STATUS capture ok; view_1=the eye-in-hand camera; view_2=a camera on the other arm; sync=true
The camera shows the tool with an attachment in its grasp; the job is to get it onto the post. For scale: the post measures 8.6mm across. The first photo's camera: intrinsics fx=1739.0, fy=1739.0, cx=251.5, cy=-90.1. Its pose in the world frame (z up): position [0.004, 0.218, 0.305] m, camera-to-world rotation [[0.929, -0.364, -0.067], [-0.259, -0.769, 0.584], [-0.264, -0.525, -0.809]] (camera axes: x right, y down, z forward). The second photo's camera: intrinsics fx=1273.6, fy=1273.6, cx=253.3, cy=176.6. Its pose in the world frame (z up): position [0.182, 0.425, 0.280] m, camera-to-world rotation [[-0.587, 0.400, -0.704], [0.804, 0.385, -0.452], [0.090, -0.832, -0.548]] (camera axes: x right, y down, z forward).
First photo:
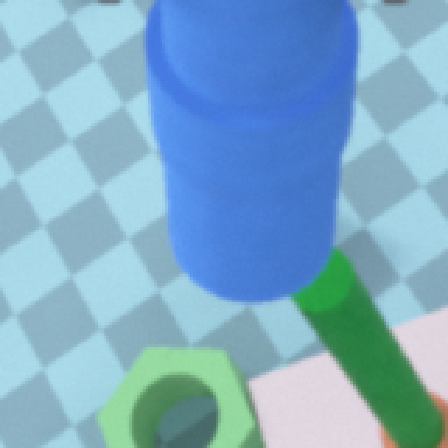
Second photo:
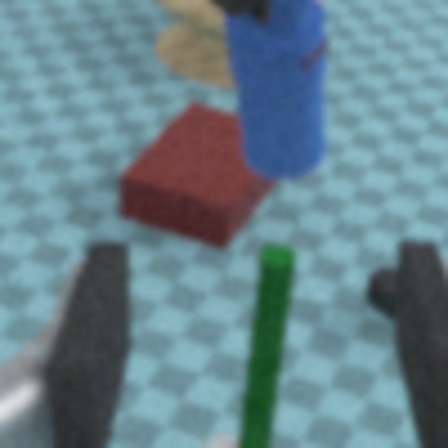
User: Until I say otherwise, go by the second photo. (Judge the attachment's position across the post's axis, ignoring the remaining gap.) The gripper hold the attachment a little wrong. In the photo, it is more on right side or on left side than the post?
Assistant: Left side
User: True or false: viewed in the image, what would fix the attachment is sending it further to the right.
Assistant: True
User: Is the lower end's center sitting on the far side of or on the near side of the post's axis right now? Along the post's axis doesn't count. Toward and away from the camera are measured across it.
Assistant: far side
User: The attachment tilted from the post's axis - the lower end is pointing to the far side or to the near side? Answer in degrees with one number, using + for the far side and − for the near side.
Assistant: 14
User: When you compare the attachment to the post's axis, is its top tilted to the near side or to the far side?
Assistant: near side
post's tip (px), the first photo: [318, 277]
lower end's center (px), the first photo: [251, 227]
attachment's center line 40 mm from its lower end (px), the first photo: [251, 23]
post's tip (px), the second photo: [278, 254]
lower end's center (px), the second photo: [284, 150]
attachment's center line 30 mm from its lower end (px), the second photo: [276, 46]
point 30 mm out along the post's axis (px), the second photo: [292, 143]
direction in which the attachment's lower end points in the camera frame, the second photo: [0.07, 0.69, 0.72]
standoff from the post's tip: 25.6 mm
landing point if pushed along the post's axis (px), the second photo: [273, 244]
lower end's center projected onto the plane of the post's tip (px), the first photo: [307, 307]
